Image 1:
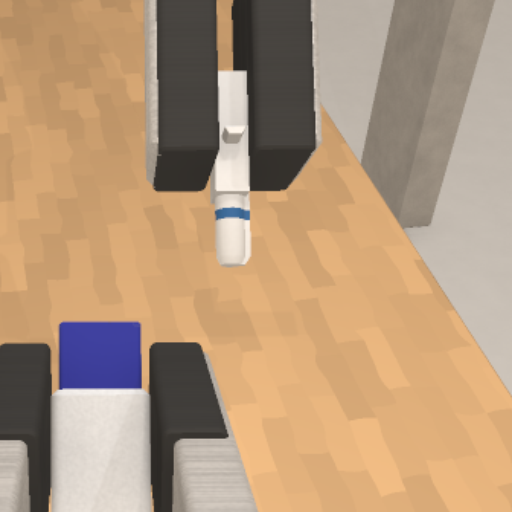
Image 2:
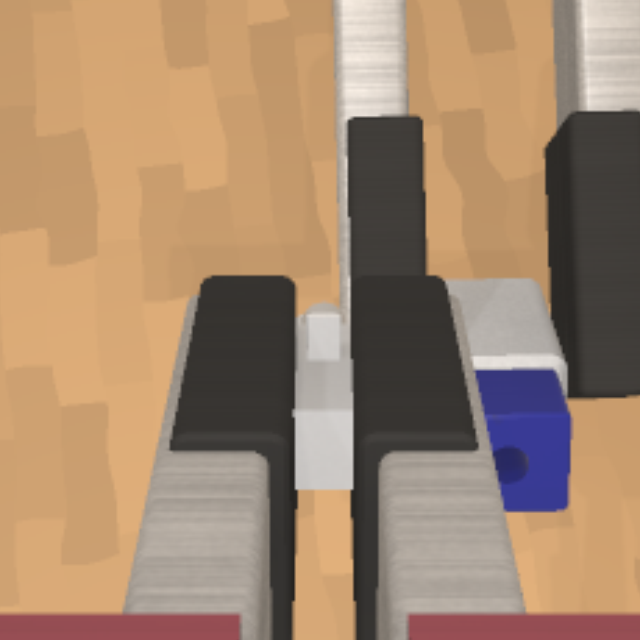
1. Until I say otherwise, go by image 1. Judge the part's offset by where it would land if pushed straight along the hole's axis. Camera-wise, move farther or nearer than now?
Farther

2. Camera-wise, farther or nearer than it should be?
Nearer

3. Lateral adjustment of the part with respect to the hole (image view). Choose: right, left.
Left

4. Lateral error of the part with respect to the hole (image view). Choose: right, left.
Right
